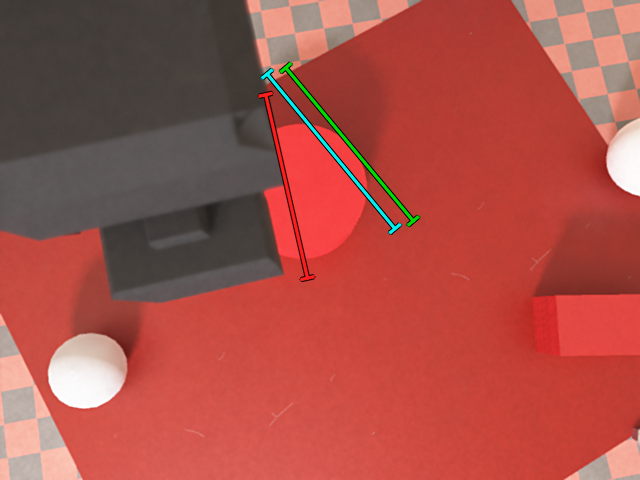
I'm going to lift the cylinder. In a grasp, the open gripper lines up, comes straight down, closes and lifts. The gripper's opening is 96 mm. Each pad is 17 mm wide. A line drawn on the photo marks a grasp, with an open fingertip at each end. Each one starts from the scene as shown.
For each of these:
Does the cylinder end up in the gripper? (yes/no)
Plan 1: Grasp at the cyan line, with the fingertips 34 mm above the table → no
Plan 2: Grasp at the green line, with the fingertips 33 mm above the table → no
